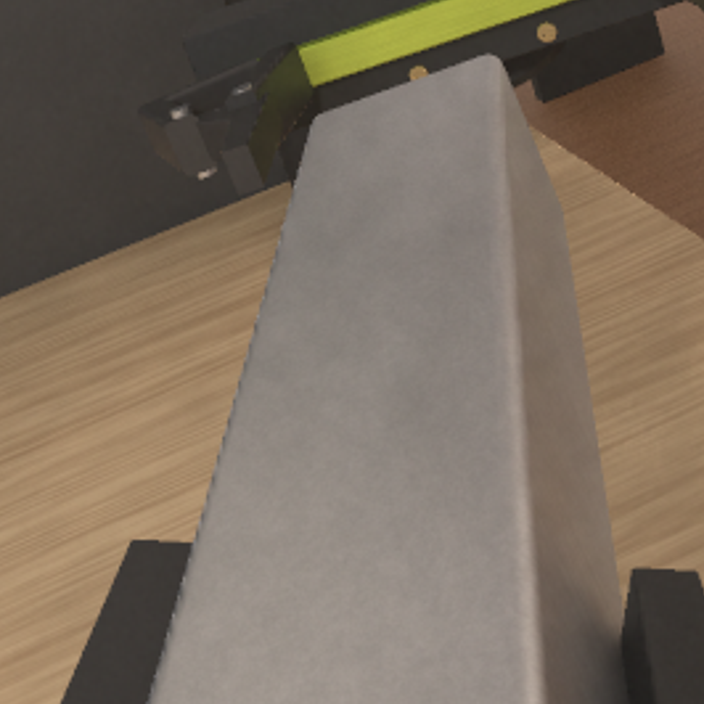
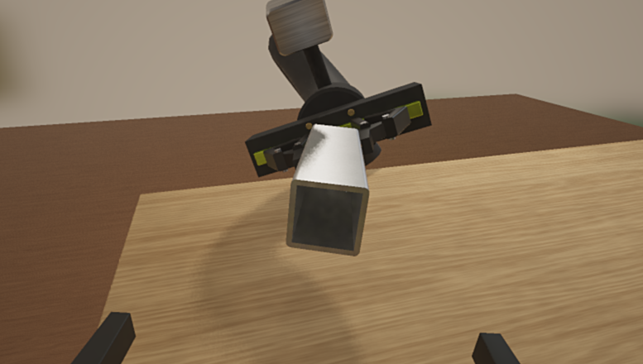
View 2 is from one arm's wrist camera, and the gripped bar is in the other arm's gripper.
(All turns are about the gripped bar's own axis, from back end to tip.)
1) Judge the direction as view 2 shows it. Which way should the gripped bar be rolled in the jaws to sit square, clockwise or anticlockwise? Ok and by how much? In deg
anticlockwise, 24 degrees
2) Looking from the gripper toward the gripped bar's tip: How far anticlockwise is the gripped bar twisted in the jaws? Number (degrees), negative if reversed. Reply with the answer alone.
24
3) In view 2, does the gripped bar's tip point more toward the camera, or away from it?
toward
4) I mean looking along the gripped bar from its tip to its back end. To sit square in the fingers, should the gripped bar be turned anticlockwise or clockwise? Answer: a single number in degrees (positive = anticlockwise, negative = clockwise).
24
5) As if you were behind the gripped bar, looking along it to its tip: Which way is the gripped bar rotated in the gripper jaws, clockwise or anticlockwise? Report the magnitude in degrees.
anticlockwise, 24 degrees
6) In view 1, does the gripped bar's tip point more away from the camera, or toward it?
away
